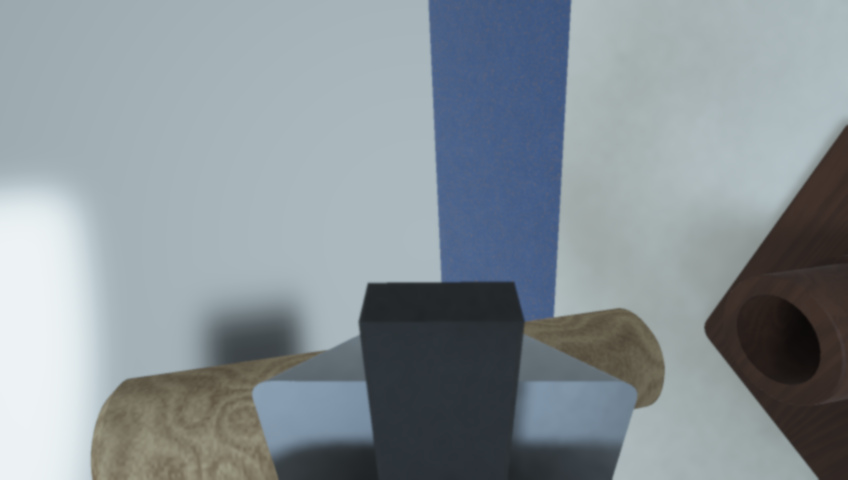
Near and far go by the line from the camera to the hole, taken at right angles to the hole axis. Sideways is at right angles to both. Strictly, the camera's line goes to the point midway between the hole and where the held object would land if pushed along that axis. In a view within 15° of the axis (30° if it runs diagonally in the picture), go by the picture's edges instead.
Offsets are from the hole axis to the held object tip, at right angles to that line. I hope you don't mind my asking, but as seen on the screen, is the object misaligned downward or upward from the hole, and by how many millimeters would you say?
Upward, 1.5 mm
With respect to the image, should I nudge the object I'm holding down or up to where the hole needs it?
down
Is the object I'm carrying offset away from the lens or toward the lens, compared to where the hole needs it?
It's offset toward the lens.
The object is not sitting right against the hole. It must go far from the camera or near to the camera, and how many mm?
Far from the camera, by 3.9 mm.
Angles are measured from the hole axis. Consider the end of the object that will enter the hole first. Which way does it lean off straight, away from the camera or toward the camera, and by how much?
Away from the camera, 5°
